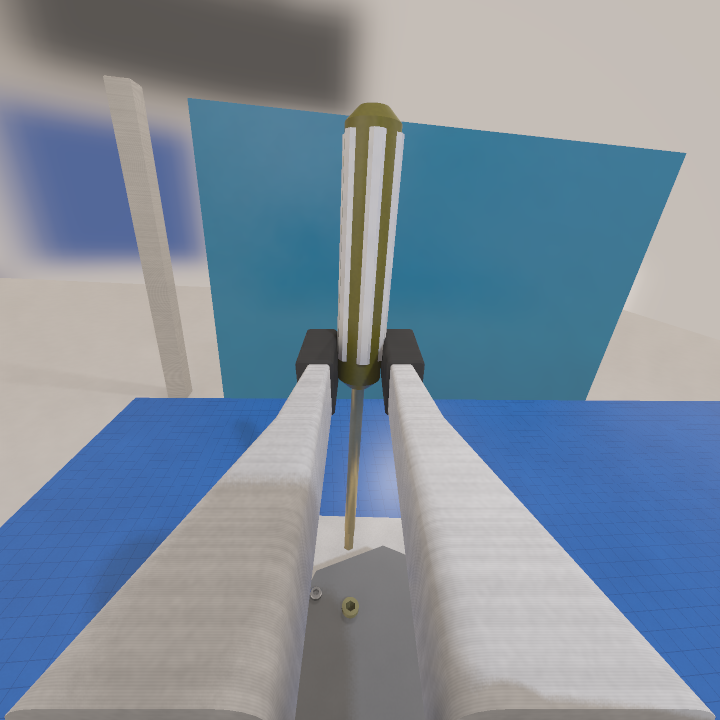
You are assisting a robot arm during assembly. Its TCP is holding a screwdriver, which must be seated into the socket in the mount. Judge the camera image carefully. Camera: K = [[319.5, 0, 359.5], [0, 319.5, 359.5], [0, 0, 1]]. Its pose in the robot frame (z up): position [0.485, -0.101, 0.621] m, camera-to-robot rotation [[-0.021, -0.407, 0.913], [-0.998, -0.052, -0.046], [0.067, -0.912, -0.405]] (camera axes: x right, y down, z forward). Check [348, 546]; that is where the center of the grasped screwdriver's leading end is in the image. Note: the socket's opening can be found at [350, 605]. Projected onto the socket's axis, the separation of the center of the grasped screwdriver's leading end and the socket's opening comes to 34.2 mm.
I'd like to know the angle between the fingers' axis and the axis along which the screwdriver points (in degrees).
95°
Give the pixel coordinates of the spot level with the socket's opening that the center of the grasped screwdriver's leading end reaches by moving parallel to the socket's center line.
[344, 597]
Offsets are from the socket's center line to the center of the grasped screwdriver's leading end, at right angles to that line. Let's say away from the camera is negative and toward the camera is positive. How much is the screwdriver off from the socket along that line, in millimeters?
-3.1 mm
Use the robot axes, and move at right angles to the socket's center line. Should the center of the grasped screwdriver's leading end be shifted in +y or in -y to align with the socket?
-y
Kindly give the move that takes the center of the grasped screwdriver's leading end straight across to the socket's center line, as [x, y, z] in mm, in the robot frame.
[-3.3, -2.7, 0.0]
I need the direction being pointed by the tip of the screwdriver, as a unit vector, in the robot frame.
[0.00, -0.01, -1.00]
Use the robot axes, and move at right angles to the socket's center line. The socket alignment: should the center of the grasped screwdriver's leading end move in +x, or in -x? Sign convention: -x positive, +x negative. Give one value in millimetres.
+3.3
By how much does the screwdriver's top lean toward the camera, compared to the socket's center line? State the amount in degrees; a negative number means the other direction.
0
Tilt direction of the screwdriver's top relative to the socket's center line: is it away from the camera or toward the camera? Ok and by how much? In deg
0°
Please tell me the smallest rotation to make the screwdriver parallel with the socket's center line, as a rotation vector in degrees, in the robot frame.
[1, 0, 0]
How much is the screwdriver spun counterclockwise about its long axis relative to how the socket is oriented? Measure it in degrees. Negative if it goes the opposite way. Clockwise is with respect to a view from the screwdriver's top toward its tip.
-1
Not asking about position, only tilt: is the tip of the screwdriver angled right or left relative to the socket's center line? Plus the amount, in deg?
Right, 1°
